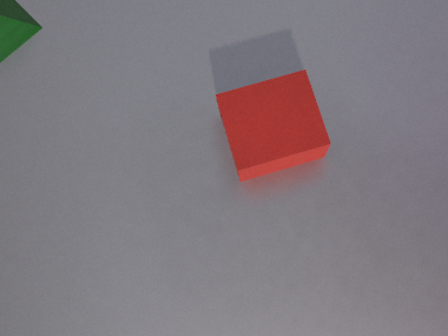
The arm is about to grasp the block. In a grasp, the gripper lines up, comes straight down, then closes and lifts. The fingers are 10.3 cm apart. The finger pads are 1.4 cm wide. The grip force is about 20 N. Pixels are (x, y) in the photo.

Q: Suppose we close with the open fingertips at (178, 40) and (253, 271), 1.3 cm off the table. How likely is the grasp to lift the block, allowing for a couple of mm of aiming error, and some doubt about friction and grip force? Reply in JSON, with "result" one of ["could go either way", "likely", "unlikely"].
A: {"result": "could go either way"}
